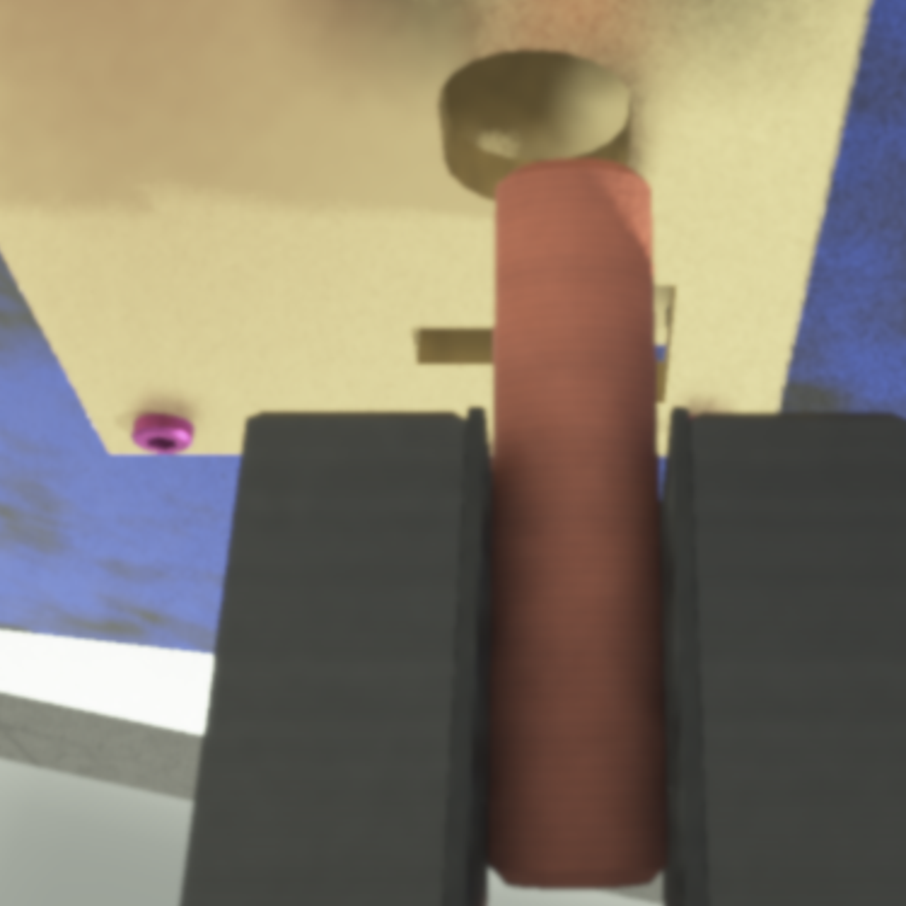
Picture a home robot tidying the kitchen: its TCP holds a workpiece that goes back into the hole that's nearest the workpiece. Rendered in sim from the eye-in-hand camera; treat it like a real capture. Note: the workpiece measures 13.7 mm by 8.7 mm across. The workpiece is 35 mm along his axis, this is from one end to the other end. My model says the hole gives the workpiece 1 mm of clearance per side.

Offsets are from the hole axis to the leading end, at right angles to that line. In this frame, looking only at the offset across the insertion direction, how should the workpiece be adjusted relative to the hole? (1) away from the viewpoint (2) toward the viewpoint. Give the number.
2
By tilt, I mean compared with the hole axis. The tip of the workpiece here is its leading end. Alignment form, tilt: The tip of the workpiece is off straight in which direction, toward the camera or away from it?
The tip is off straight by 15.4° toward the camera.
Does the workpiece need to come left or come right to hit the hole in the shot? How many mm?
Left, 2 mm
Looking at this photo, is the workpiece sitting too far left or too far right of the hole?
It's sitting too far right.
